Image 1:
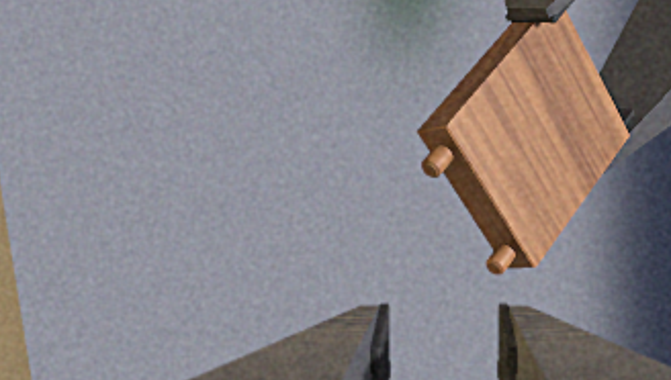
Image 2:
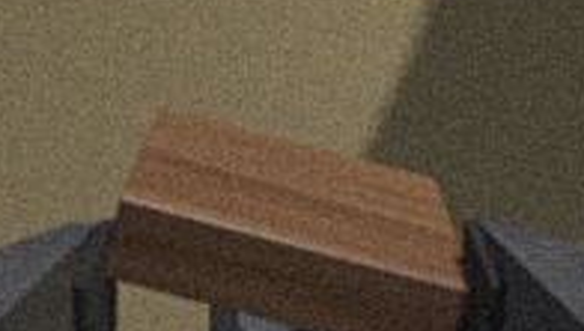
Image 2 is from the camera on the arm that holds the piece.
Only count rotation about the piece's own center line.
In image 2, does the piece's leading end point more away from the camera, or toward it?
Away

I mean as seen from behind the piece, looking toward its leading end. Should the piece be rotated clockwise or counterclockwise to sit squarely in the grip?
Counterclockwise

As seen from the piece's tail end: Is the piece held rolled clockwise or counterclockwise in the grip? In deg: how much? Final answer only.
Clockwise, 16 degrees

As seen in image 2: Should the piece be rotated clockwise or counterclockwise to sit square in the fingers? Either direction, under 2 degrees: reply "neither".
Counterclockwise
